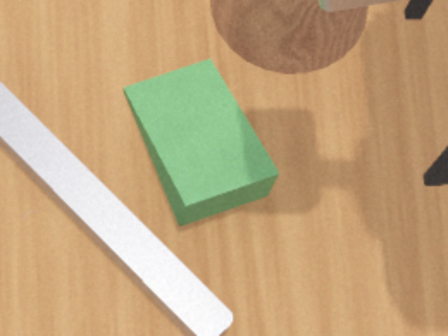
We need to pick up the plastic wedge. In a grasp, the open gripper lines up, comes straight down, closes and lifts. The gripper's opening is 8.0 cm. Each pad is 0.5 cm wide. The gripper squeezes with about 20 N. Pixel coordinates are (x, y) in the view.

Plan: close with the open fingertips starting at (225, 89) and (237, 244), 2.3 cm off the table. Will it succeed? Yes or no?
No
